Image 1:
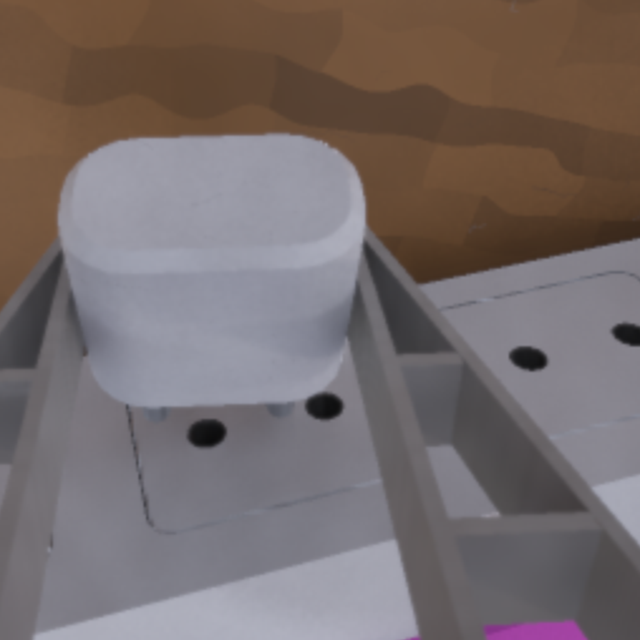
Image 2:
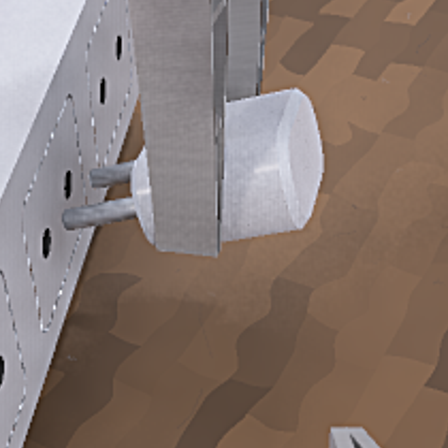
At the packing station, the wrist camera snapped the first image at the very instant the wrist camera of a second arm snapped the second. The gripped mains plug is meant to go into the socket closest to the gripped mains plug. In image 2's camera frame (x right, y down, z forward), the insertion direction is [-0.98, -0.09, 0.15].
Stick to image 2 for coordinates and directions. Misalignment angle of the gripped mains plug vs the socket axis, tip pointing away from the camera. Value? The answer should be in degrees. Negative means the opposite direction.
11
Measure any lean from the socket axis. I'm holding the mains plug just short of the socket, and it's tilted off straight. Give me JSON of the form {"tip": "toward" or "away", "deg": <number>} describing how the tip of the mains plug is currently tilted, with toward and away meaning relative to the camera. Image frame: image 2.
{"tip": "away", "deg": 11}
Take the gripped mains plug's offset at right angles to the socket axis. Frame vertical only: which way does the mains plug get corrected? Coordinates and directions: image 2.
Toward the bottom
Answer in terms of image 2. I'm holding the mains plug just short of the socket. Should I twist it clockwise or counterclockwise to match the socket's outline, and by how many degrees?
Counterclockwise, 12 degrees.
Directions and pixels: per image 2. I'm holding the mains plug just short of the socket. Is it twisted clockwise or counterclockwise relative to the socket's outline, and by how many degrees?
Clockwise, 12 degrees.
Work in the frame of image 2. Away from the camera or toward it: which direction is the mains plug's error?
Away from the camera.
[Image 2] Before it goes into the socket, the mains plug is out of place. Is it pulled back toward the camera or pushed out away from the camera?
Pushed out
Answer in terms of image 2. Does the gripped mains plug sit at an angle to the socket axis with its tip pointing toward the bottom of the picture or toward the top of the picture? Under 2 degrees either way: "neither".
Down
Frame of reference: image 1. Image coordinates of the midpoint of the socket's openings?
(266, 419)
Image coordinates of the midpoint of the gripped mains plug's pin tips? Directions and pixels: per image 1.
(218, 408)
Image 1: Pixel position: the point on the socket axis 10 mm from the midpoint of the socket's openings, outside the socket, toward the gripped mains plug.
(262, 370)
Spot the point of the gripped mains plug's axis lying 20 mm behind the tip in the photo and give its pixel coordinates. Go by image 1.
(216, 336)
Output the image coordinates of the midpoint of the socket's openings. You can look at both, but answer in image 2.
(57, 213)
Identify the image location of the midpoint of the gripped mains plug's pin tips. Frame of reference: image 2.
(79, 199)
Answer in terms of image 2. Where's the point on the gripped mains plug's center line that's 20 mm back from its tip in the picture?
(166, 182)
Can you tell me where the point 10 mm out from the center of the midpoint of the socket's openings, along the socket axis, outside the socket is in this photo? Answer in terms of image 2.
(104, 216)
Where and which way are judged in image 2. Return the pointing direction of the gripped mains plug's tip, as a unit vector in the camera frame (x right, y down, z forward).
[-0.93, 0.11, 0.36]
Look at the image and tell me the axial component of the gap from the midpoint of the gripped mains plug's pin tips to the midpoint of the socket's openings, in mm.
3 mm
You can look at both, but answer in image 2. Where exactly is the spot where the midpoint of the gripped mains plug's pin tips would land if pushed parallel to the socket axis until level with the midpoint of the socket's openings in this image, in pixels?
(66, 198)
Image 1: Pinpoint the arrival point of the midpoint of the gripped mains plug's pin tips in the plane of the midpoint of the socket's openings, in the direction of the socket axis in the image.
(220, 422)
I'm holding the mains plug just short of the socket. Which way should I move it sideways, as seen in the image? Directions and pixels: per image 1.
Right.
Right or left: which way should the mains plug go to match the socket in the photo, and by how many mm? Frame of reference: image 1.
Right, 7 mm
